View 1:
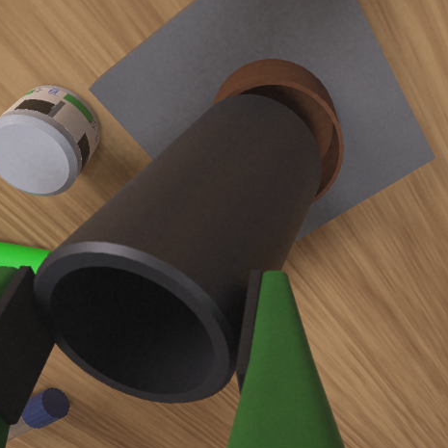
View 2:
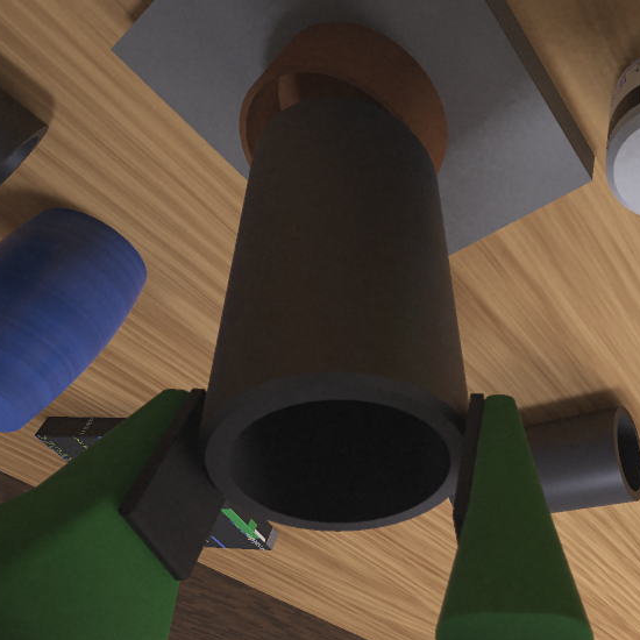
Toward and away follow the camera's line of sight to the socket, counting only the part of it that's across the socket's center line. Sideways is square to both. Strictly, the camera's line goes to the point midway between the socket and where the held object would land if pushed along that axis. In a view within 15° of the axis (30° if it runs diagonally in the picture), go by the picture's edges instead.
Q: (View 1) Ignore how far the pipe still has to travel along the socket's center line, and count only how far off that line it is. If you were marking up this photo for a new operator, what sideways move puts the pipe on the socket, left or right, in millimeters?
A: Right, 5.6 mm

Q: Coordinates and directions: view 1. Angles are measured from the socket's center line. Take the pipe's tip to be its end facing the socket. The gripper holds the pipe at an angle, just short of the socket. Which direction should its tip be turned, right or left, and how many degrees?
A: Left, 16 degrees
